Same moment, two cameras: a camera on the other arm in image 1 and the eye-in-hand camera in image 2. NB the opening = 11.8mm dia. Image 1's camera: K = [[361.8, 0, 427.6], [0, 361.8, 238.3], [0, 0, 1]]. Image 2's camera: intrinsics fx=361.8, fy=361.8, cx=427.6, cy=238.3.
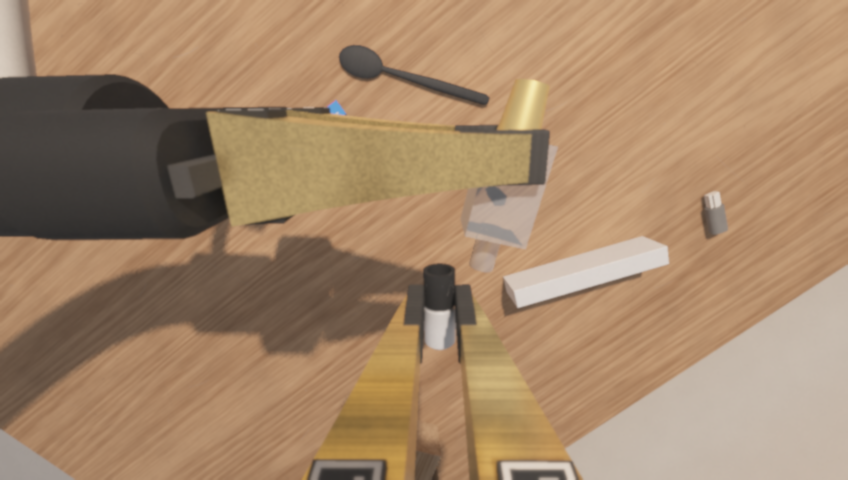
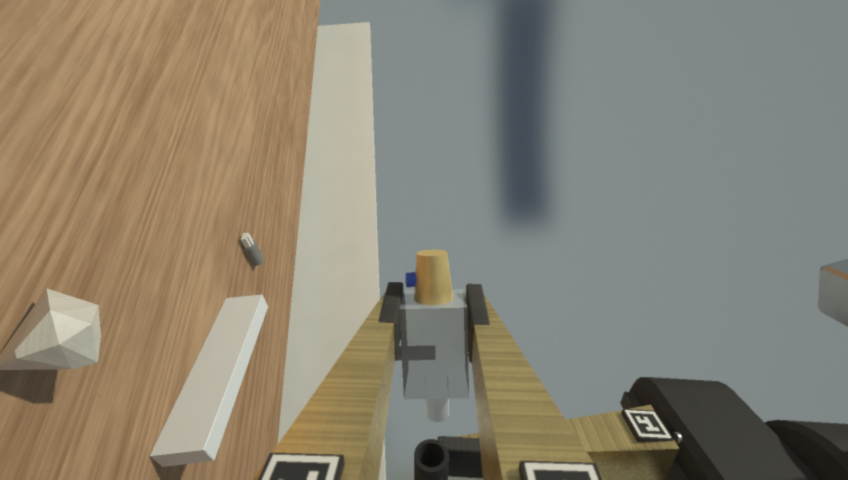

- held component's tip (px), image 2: (437, 414)
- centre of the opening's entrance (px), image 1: (439, 269)
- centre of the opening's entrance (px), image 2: (431, 454)
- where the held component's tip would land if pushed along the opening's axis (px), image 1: (480, 271)
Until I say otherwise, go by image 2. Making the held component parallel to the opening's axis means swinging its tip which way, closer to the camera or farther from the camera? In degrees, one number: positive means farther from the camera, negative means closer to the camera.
13.4
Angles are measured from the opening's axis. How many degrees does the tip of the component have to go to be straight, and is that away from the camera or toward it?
13.4°, away from the camera
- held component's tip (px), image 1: (480, 267)
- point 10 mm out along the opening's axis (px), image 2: (431, 439)
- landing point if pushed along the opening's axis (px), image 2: (437, 418)
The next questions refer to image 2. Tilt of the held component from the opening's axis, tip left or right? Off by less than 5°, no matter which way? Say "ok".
ok
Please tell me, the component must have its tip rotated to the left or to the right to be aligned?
To the left.
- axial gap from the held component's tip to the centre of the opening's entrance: 2.3 mm
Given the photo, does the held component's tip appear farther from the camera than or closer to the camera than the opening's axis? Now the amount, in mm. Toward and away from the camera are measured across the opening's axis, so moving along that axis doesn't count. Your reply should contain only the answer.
19.4 mm farther
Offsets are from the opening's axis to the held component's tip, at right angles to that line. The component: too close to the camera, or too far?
Too far
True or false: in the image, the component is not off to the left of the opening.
True
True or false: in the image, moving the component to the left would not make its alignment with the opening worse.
True
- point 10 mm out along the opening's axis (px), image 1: (439, 250)
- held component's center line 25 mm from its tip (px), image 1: (494, 216)
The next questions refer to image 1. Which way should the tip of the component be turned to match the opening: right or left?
Right
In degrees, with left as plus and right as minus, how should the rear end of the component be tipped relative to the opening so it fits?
+13.2°
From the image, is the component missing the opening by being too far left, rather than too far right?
No
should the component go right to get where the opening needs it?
no
